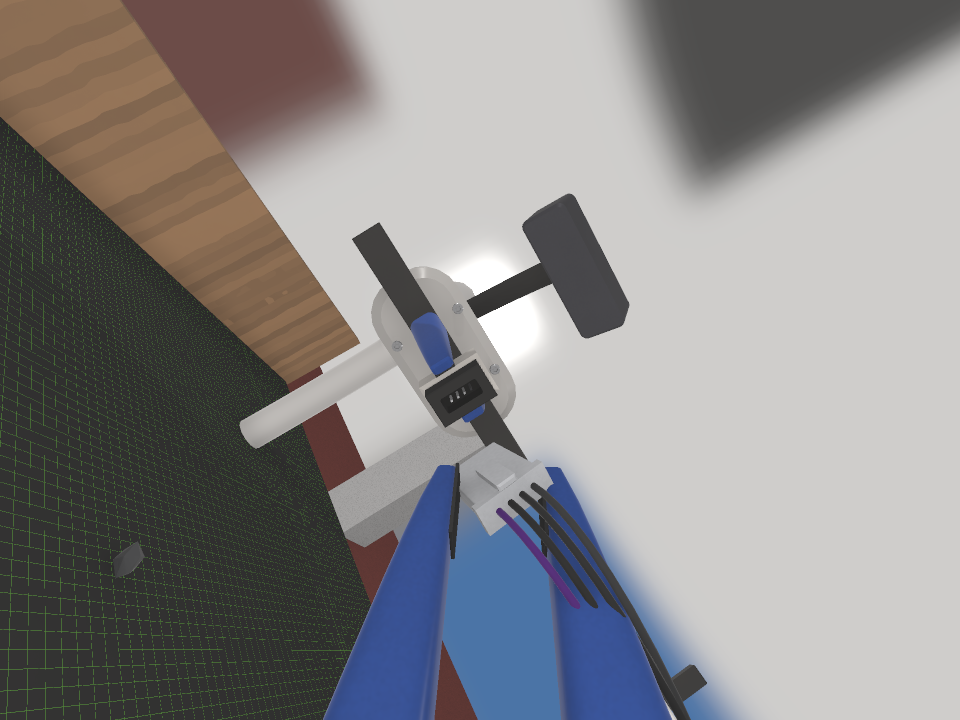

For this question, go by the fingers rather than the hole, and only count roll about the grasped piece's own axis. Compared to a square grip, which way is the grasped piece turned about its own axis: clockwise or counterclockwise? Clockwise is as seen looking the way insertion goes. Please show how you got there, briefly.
Across its leading end, its midline runs from (449, 484) to (499, 450)
Square in the fingers, that would run from (445, 470) to (502, 464)
So it's rolled about 30° counterclockwise
Answer: Counterclockwise
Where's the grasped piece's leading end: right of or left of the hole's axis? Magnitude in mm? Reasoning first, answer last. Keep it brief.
Leading end at (474, 467), hole at (461, 396)
Gap along the axis ≈ 54.4 mm
Pushed straight in, it lands at (457, 403)
Its miss has a component of 3.9 px left
Scale that way ≈ 3.04 px/mm
Offset = 3.9 / 3.04 = 1.3 mm
Answer: Left, 1.3 mm
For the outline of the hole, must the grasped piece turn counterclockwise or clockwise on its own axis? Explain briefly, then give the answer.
Across its leading end, its midline runs from (449, 484) to (499, 450)
Matched to the hole, that would run from (450, 486) to (498, 449)
So it's rolled about 3° clockwise
Answer: Counterclockwise
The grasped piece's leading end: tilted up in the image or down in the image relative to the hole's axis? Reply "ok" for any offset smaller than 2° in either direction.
Down
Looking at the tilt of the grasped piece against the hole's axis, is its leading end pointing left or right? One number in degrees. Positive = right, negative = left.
-14
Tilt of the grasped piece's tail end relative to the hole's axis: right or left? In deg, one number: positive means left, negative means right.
-14
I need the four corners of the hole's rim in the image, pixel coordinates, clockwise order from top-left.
(439, 400), (475, 378), (483, 392), (448, 414)
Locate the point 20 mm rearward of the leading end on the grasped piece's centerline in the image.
(513, 496)
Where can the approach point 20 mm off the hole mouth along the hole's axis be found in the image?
(467, 413)
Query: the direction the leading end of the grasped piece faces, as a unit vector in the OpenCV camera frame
[-0.34, -0.04, 0.94]
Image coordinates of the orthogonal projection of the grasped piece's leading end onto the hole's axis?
(480, 457)
